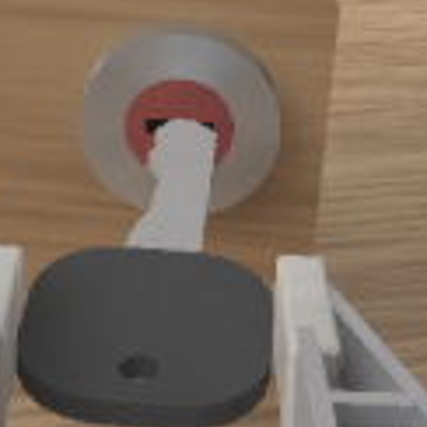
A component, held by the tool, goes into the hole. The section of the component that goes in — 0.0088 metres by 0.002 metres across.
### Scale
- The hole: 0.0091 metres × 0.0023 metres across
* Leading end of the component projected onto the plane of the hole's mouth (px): [185, 108]
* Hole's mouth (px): [179, 128]
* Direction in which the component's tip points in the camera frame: [0.11, -0.42, 0.90]
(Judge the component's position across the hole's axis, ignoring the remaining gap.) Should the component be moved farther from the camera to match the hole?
Yes
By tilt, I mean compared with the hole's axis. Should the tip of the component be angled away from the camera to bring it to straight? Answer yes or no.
yes
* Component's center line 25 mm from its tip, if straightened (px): [174, 223]
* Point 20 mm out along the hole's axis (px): [171, 201]
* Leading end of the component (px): [183, 126]
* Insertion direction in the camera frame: [0.07, -0.37, 0.93]
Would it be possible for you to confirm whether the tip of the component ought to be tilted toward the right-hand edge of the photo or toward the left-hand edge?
It ought to be tilted toward the left-hand edge.
